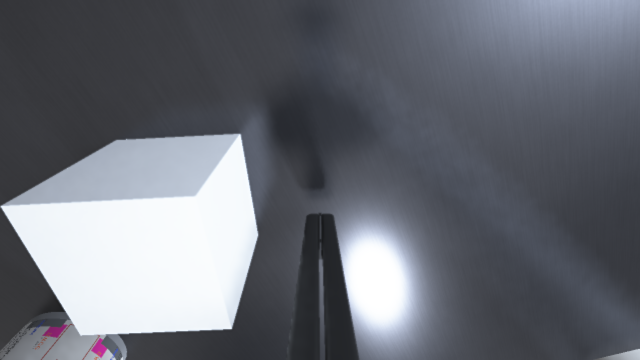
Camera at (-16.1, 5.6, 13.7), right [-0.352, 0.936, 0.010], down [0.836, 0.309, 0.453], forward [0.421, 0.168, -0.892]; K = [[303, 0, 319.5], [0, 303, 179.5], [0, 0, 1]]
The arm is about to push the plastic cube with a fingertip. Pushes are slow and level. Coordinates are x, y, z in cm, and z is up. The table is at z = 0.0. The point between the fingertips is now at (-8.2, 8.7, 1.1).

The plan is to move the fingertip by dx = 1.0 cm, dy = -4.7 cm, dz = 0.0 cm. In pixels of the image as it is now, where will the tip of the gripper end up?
(223, 205)

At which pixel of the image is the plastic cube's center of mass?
(168, 224)

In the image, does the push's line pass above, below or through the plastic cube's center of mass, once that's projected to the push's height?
Through it

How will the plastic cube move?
It slides along with almost no turn.

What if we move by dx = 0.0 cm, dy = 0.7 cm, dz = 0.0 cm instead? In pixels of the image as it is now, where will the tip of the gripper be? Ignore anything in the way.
(332, 221)

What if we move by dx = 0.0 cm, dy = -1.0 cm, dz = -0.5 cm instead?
(300, 205)

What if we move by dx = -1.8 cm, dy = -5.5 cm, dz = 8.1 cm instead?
(103, 291)

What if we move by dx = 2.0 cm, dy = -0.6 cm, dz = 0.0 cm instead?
(295, 244)

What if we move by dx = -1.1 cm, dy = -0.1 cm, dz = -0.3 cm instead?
(325, 196)
